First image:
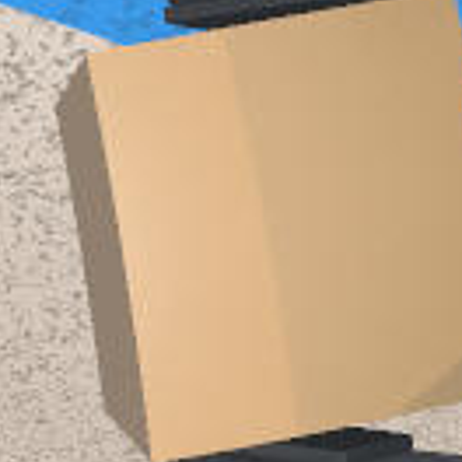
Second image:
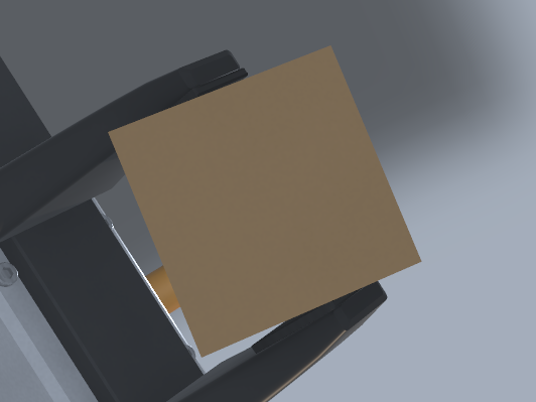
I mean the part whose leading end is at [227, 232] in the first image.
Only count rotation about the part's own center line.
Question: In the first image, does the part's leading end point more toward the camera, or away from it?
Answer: away
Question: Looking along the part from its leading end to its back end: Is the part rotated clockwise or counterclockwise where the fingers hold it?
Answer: clockwise
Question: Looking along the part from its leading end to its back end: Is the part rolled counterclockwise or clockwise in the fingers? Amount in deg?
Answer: 10° clockwise
